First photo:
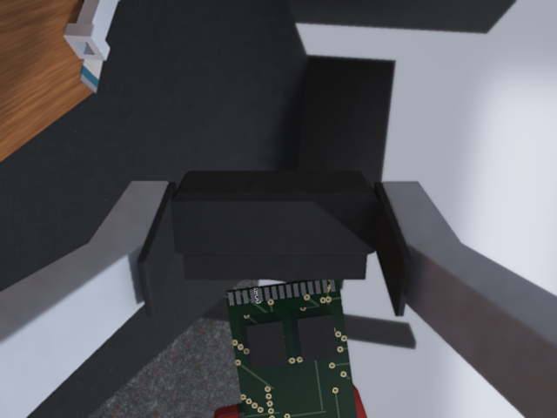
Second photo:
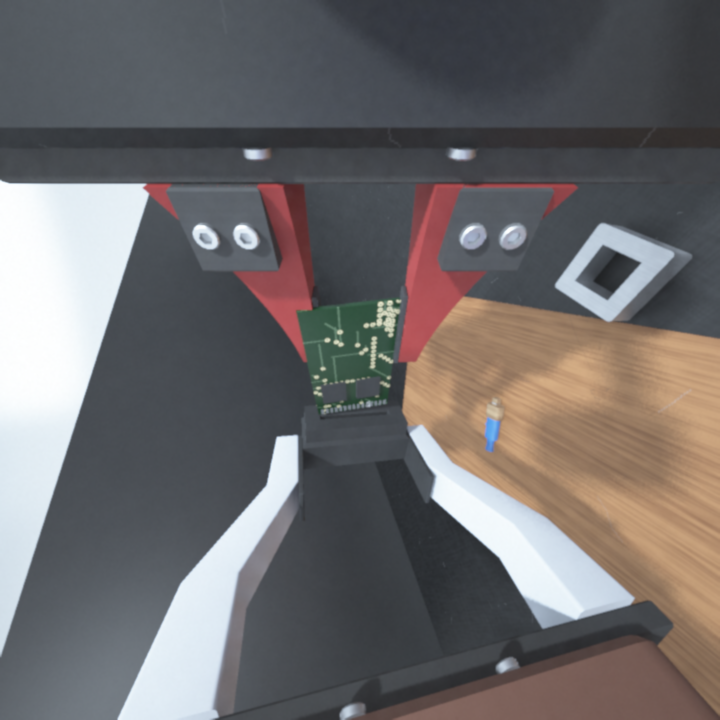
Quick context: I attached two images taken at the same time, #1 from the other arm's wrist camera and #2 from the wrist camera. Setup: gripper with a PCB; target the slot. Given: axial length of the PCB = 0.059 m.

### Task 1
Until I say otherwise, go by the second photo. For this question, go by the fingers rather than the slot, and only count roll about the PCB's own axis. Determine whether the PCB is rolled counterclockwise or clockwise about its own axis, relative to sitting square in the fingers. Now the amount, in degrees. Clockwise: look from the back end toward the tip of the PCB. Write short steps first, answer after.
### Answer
Across its tip, its midline runs from [318, 413] to [386, 402]
Square in the fingers, that would run from [318, 407] to [387, 407]
So it's rolled about 10° counterclockwise
=> Counterclockwise, 10°
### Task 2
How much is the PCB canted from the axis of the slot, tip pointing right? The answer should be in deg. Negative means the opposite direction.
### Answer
4
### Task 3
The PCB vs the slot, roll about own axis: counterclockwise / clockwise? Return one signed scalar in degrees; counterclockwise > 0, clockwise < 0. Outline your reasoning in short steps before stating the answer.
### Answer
Across its tip, its midline runs from [318, 413] to [386, 402]
Matched to the slot, that would run from [318, 413] to [386, 402]
So it's rolled about 0°
=> 0
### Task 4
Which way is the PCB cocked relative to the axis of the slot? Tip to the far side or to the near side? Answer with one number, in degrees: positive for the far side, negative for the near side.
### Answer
19
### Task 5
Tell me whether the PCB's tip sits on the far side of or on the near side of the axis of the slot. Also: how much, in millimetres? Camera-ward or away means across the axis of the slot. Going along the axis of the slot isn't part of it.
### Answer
Near side, 1.8 mm
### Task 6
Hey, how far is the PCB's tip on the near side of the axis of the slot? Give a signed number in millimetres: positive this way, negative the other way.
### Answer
1.8
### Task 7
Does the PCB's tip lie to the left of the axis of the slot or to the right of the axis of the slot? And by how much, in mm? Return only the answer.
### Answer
Left, 1.4 mm
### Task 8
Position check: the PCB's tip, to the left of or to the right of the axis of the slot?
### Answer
Left
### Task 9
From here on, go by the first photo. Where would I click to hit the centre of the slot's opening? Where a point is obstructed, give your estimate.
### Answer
[275, 263]
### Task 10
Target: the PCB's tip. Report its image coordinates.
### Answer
[281, 283]
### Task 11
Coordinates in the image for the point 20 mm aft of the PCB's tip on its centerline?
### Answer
[291, 353]
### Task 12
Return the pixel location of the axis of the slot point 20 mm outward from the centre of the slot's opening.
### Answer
[275, 324]
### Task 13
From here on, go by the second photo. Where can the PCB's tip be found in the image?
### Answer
[353, 407]
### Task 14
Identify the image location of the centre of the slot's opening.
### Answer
[355, 414]
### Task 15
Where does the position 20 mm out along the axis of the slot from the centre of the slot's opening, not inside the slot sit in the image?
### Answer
[358, 379]
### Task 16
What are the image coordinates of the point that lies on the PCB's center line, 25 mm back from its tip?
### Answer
[351, 374]
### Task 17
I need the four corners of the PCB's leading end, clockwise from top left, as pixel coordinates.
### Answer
[318, 411], [386, 401], [386, 404], [318, 414]
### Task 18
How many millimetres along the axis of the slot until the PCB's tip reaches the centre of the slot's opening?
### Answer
5.3 mm
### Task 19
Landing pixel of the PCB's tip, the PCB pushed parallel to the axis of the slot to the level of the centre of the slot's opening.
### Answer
[352, 416]
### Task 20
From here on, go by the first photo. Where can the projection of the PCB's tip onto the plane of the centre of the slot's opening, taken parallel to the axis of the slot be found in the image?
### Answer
[281, 266]
